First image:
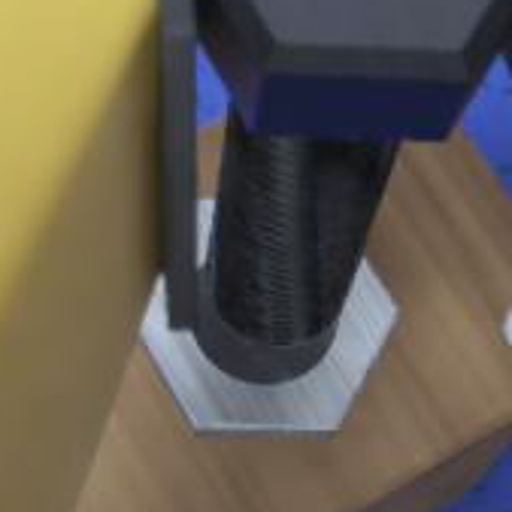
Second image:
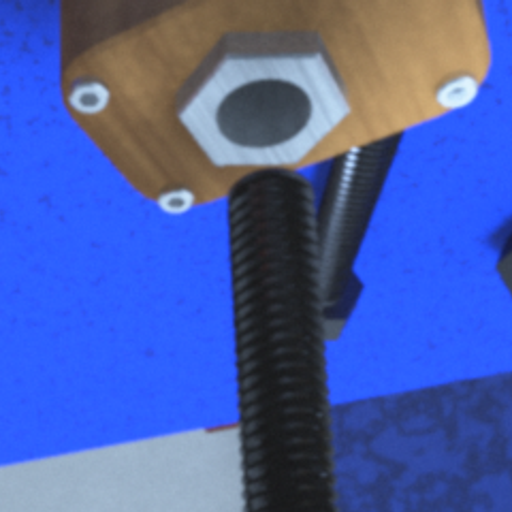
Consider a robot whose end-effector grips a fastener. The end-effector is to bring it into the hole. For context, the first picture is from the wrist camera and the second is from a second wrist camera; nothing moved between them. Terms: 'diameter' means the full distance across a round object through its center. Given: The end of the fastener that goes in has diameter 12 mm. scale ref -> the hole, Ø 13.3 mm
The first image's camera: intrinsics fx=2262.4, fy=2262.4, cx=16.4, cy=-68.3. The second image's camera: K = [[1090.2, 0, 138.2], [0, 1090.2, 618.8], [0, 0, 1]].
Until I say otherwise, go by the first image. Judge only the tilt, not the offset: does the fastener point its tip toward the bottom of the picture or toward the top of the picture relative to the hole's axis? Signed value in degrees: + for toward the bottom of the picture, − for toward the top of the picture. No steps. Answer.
1

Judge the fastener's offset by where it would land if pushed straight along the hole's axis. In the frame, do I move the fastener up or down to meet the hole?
up

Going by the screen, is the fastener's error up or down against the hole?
The error is down on the screen.
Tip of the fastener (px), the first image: [276, 280]
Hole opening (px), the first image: [263, 309]
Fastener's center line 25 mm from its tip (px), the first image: [299, 182]
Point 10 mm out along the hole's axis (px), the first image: [270, 279]
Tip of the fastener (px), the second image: [269, 194]
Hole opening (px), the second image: [263, 114]
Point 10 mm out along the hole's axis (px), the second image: [268, 176]
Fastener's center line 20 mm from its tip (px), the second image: [278, 328]
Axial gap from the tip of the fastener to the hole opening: 13.7 mm
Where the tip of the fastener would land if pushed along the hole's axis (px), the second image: [263, 109]
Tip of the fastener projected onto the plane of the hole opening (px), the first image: [265, 321]

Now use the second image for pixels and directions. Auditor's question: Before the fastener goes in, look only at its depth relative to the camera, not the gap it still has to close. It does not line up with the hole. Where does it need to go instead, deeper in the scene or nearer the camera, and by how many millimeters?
Deeper in the scene, 1.1 mm
